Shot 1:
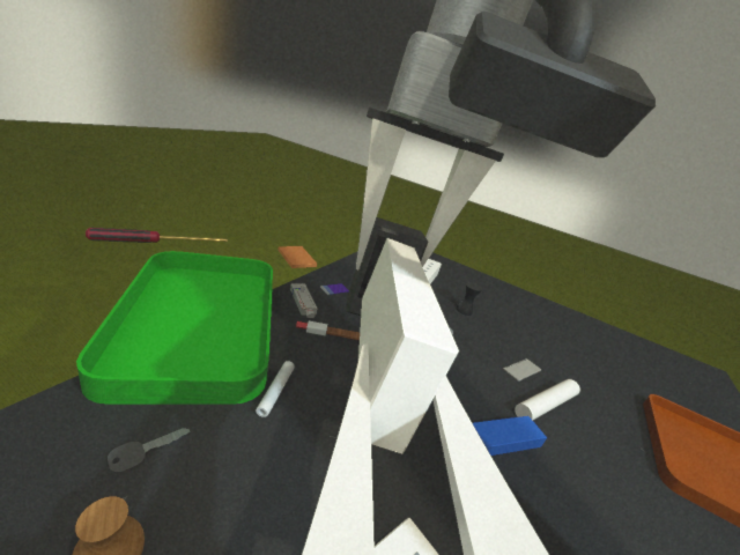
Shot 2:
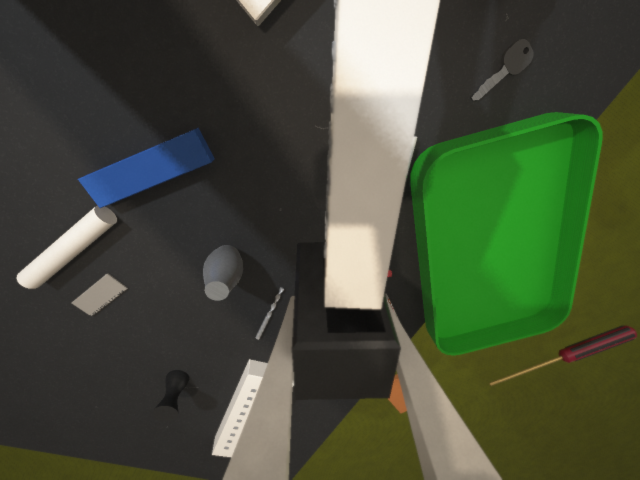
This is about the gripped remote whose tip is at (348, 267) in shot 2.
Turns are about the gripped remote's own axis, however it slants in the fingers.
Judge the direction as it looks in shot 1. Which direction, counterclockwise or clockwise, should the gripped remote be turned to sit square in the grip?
Counterclockwise
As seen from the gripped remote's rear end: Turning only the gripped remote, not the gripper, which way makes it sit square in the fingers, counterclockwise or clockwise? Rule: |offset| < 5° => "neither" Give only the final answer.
Counterclockwise
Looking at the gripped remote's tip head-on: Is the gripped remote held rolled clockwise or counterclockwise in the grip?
Counterclockwise
